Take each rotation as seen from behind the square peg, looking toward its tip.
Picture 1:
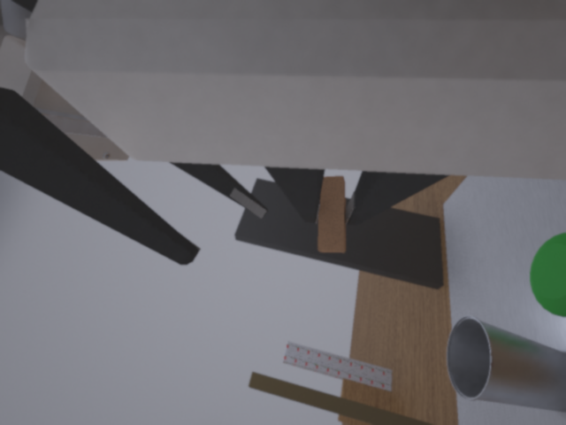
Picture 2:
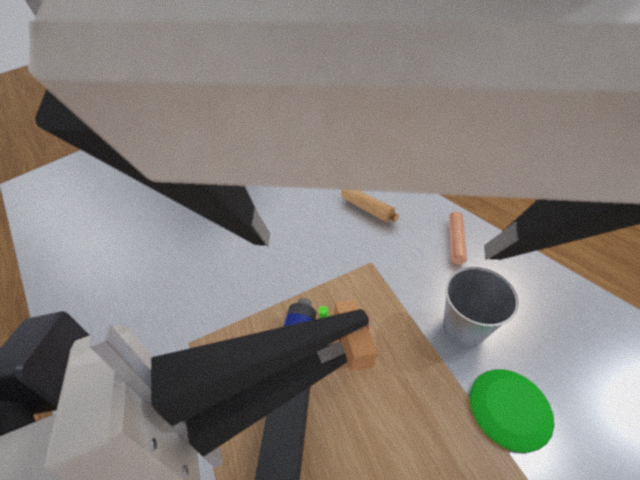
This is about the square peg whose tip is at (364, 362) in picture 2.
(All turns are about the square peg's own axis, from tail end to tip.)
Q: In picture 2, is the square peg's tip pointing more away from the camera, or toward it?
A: Toward
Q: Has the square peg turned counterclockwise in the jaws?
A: Yes
